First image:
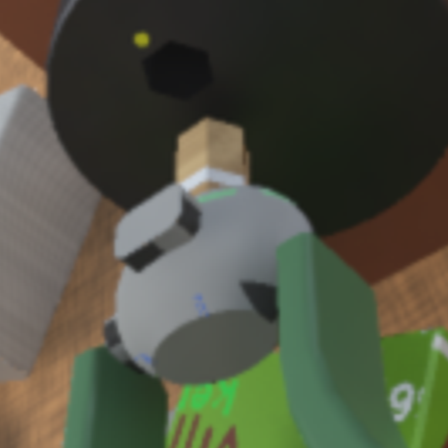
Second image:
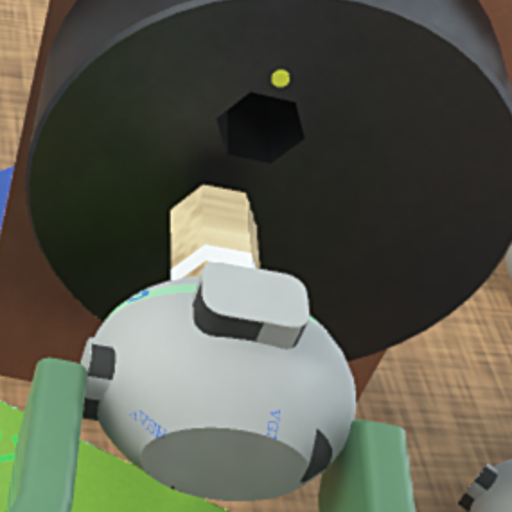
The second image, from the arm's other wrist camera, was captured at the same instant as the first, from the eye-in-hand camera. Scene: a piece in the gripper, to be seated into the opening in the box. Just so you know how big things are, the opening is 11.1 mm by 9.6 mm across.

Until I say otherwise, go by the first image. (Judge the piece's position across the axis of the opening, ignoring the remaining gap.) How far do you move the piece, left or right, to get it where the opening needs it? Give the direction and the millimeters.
6 mm left

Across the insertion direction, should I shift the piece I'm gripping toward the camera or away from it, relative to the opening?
I should shift it toward the camera.

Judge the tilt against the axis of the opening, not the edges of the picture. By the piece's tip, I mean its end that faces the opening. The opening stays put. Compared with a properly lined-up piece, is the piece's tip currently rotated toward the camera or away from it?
The tip is rotated 2° away from the camera.

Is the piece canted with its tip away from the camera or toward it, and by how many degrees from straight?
Tip away from the camera, 2°
